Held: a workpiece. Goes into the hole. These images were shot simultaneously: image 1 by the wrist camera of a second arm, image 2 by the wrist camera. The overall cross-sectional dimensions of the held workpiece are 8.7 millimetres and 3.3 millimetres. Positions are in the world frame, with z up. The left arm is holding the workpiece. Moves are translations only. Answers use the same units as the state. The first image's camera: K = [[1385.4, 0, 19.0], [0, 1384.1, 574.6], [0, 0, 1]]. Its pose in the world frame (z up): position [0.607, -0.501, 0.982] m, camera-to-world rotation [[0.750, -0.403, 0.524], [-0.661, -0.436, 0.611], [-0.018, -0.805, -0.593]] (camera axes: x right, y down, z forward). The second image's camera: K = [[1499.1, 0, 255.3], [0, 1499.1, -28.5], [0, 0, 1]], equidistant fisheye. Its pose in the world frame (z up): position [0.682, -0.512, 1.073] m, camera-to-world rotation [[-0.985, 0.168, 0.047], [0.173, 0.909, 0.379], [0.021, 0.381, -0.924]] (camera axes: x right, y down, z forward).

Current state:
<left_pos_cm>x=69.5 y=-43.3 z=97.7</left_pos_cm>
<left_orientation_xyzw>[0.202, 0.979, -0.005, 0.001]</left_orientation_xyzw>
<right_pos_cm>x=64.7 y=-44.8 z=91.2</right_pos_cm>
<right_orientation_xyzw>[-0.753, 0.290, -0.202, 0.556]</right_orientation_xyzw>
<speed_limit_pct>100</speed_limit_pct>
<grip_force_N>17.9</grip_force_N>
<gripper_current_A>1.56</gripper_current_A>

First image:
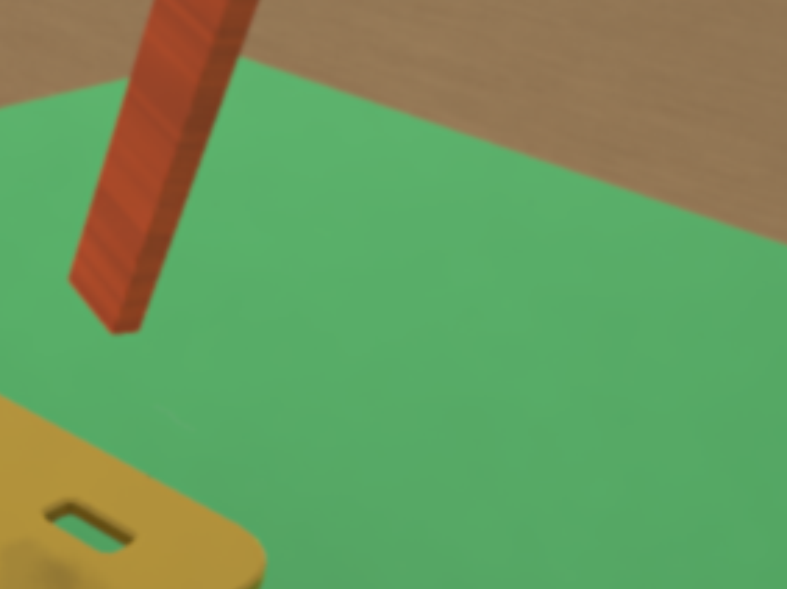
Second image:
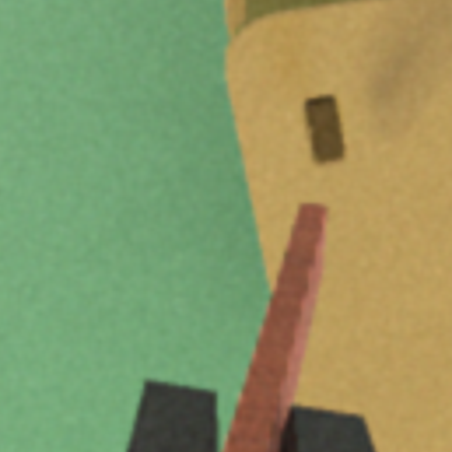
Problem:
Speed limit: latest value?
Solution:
100%

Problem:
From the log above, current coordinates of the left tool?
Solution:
x=69.5 y=-43.3 z=97.7

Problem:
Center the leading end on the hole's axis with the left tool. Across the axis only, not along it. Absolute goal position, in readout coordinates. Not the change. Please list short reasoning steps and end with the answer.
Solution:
Now at x=69.5 y=-43.3 z=97.7
Move by x=-0.3 y=-0.2 z=0.0
x: 69.5 - 0.3 = 69.2
y: -43.3 - 0.2 = -43.5
z: 97.7 + 0.0 = 97.7
So: x=69.2 y=-43.5 z=97.7
